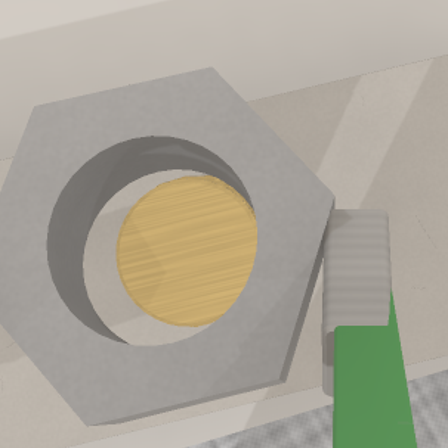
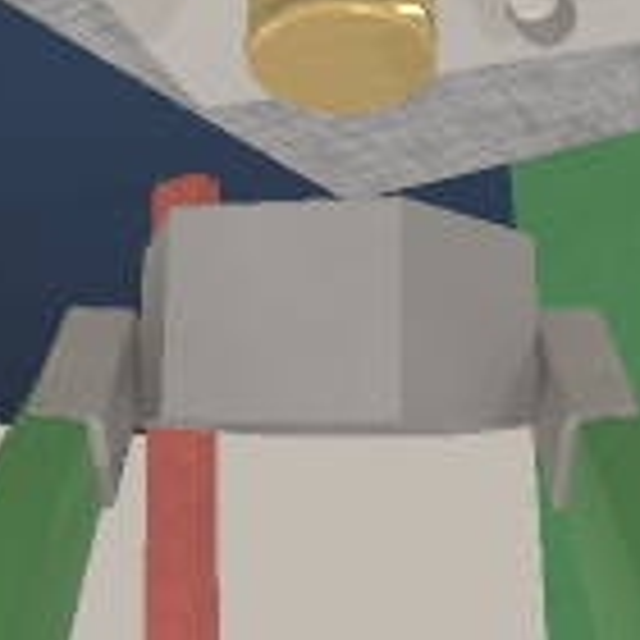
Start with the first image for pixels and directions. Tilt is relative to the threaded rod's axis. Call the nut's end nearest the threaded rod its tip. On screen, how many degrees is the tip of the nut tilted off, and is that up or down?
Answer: 12°, down
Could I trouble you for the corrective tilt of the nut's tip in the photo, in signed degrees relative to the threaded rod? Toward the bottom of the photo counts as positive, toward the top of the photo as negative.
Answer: -12°
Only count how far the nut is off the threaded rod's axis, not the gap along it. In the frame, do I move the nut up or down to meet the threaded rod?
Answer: down
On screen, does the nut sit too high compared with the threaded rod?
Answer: Yes
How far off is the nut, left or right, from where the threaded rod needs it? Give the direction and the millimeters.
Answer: 1 mm right
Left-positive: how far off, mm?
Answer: -1 mm
